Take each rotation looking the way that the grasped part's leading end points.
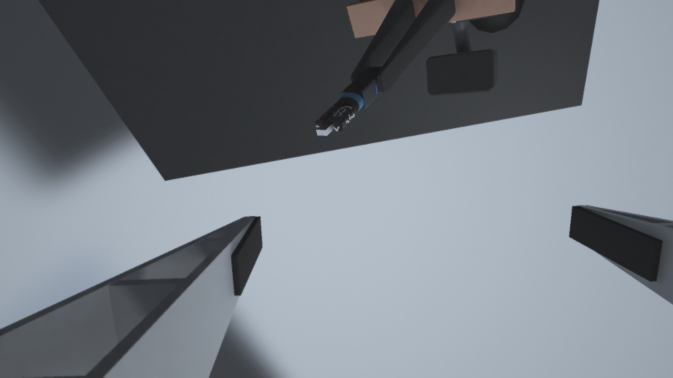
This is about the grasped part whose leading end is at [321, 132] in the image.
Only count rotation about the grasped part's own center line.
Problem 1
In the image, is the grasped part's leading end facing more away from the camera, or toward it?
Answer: toward
